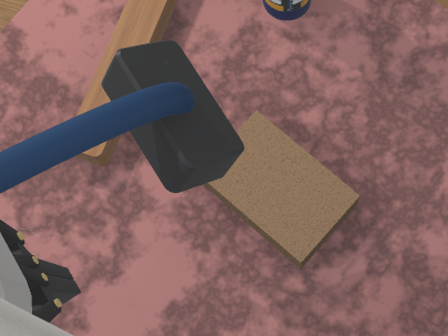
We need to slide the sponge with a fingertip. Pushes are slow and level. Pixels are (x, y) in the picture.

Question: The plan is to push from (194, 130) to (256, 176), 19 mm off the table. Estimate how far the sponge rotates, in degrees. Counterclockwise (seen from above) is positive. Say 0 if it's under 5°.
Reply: 0
